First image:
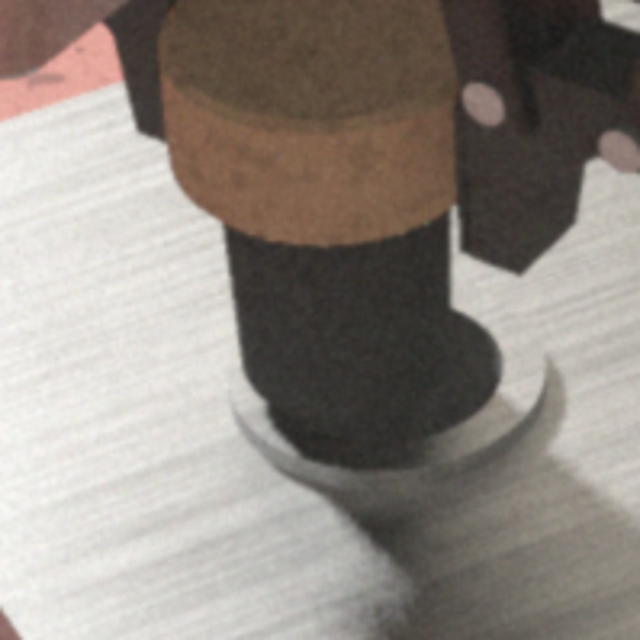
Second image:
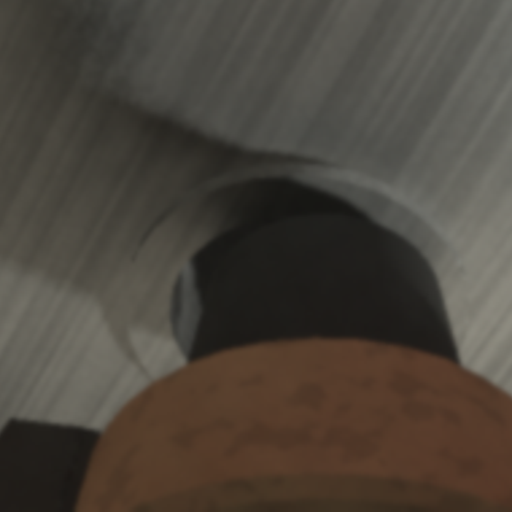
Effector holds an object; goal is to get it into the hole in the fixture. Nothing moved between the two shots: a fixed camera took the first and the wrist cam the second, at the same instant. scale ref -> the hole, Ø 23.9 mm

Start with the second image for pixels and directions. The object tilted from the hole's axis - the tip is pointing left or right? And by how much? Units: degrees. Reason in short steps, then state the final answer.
Tip at (324, 311)
20 mm back along its center line: (323, 453)
If it were straight, that would be at (324, 453)
The difference has a component of 1.1 px left
At about 13.65 px/mm, that's 1.1 / 13.65 = 0.1 mm
Its rear end leans asin(0.1 / 20) = 0° that way
Answer: 0°
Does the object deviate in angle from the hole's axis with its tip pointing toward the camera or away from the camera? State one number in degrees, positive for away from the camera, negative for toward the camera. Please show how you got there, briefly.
If it were straight, the object would be seen about 35° from end-on
It's seen about 35° from end-on
Its rear end leans 35 - 35 = 0°
Answer: 0
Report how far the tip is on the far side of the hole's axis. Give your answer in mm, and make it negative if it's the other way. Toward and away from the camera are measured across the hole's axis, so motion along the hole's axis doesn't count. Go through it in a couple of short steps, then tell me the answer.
The second image: tip at (324, 311), hole at (296, 320)
The first image: tip at (346, 354), hole at (386, 369)
Let g be the gap along the axis, d the offset away from the second image's camera, and s the offset to the right in the second image
s ≈ 2.6 mm
In the second image it looks -1.0 mm out along the axis: 0.58 g + 0.82 d - 0.02 s = -1.0
In the first image it looks -4.0 mm across the axis (right is positive): 0.62 d - 0.79 s = -4.0
Solving: g = 2.8 mm, d = -3.1 mm
Answer: -3.1
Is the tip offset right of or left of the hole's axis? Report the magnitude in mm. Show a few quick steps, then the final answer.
Tip at (324, 311), hole at (296, 320)
Gap along the axis ≈ 3.0 mm
Pushed straight in, it lands at (324, 294)
Its miss has a component of 27.7 px right
Scale that way ≈ 10.76 px/mm
Offset = 27.7 / 10.76 = 2.6 mm
Answer: Right, 2.6 mm
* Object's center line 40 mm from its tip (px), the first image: (325, 30)
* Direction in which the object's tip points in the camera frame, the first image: [0.05, 0.79, 0.61]
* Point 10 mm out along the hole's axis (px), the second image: (293, 383)
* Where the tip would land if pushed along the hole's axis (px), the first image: (347, 377)
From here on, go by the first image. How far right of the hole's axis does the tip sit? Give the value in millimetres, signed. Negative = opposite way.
-4.1
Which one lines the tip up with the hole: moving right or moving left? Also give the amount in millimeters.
Right, 4.1 mm
